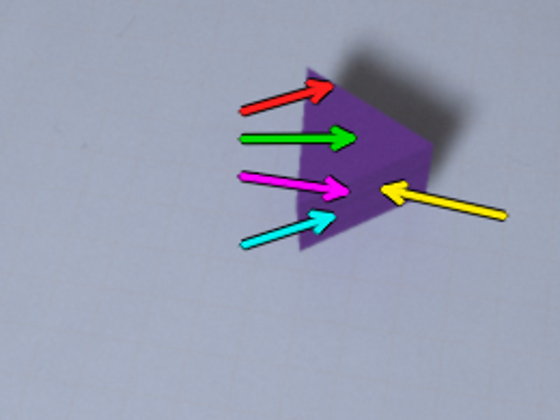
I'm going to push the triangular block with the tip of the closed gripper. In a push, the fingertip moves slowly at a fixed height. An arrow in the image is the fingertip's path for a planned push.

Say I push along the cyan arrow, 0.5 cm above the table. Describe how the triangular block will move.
It slides, and turns counterclockwise by about 45° (seen from above).
